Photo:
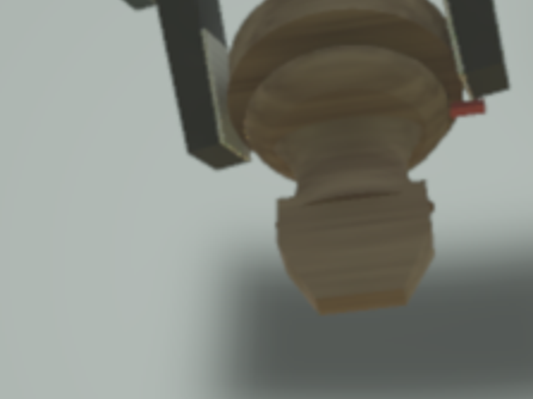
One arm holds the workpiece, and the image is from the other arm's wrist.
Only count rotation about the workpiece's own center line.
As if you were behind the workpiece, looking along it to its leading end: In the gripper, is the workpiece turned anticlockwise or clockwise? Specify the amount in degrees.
anticlockwise, 11°

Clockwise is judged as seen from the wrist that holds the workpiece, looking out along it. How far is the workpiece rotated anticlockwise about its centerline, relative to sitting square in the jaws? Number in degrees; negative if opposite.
11

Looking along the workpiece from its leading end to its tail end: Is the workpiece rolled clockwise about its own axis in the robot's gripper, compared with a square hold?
yes

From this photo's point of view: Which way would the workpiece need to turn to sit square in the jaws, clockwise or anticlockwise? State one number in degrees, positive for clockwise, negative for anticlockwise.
-11
